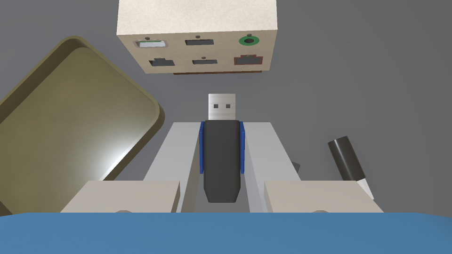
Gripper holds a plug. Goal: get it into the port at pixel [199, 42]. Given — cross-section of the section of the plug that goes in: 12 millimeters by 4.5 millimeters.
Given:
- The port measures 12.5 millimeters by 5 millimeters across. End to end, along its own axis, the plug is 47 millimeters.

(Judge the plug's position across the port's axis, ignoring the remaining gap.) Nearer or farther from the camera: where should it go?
nearer
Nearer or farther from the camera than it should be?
farther
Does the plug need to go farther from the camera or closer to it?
Closer to the camera, by 6.1 mm.
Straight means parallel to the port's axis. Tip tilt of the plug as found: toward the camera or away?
As found, the tip is tilted 7° toward the camera.
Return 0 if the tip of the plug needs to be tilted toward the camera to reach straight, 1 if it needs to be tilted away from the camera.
1
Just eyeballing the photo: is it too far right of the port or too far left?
It's too far right.
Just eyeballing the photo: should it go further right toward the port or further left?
It should go further left.
